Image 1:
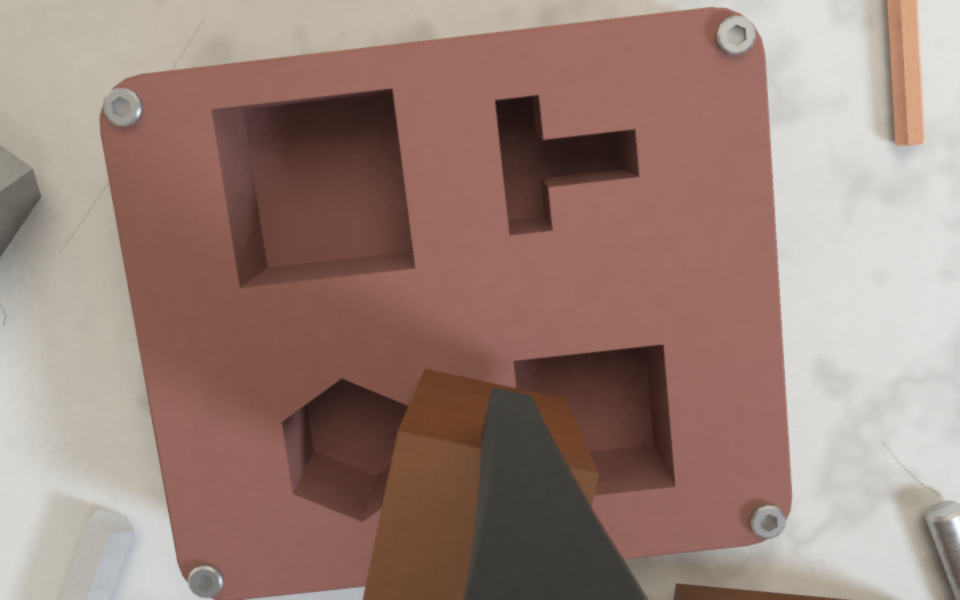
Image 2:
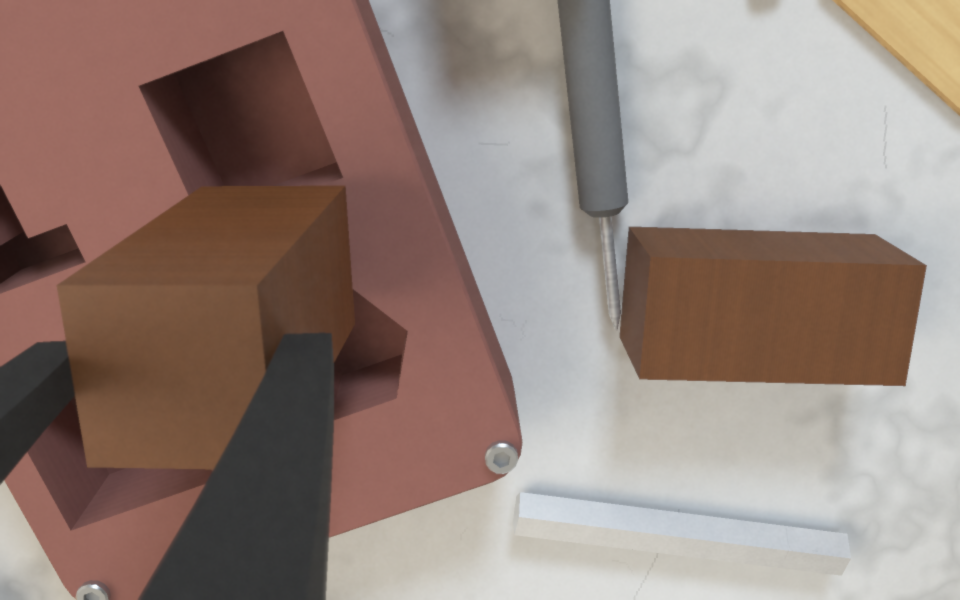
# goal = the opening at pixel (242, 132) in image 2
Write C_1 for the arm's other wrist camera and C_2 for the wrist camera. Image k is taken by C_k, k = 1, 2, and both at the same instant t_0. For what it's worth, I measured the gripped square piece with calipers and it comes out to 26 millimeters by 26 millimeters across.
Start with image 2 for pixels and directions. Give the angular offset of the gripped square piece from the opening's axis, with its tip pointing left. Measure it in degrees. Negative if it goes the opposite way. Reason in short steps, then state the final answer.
Tip at (279, 256)
50 mm back along its center line: (183, 363)
If it were straight, that would be at (220, 353)
The difference has a component of 39.1 px left
At about 7.47 px/mm, that's 39.1 / 7.47 = 5.2 mm
Its rear end leans asin(5.2 / 50) = 6° that way, so its tip points right
Answer: -6
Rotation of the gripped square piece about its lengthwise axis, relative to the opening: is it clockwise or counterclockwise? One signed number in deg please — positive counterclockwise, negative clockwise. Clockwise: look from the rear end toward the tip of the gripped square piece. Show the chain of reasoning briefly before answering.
Across its tip, its midline runs from (209, 256) to (350, 256)
Matched to the opening, that would run from (215, 277) to (345, 234)
So it's rolled about 19° clockwise
Answer: -19
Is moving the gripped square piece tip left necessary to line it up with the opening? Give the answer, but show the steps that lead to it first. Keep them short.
Tip at (279, 256), opening at (242, 132)
Gap along the axis ≈ 10.2 mm
Pushed straight in, it lands at (288, 242)
Its miss has a component of 38.6 px right
Scale that way ≈ 5.36 px/mm
Offset = 38.6 / 5.36 = 7.2 mm
Answer: Yes
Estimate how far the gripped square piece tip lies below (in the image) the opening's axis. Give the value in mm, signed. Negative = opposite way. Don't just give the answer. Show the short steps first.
Tip at (279, 256), opening at (242, 132)
Gap along the axis ≈ 10.2 mm
Pushed straight in, it lands at (288, 242)
Its miss has a component of 110.1 px toward the bottom of the picture
Scale that way ≈ 5.27 px/mm
Offset = 110.1 / 5.27 = 20.9 mm
Answer: 20.9
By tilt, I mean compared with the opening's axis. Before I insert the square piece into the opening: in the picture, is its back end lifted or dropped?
Dropped
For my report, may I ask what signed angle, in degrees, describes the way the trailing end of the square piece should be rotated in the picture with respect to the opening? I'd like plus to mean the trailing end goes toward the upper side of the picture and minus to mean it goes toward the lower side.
+2°
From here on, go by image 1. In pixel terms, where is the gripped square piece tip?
(480, 453)
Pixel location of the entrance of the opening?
(595, 424)
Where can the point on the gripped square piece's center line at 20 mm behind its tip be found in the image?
(479, 480)
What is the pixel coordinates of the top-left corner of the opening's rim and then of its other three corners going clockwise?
(513, 360), (663, 344), (675, 486), (529, 502)
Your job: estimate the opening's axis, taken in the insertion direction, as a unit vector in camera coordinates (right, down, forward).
[0.00, -0.18, 0.98]
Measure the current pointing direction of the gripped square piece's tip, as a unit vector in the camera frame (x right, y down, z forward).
[0.01, -0.07, 1.00]
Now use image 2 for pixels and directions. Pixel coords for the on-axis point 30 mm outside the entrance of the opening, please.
(205, 160)
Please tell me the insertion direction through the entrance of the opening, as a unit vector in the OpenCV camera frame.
[-0.03, -0.30, 0.95]
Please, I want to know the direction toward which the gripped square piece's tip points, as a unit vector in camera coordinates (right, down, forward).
[0.08, -0.33, 0.94]
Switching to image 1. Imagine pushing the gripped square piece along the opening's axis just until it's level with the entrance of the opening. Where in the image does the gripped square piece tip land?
(480, 435)
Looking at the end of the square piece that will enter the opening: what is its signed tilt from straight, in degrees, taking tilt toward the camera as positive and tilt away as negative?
-6°
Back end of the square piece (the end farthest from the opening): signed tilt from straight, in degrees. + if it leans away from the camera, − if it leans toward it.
-6°
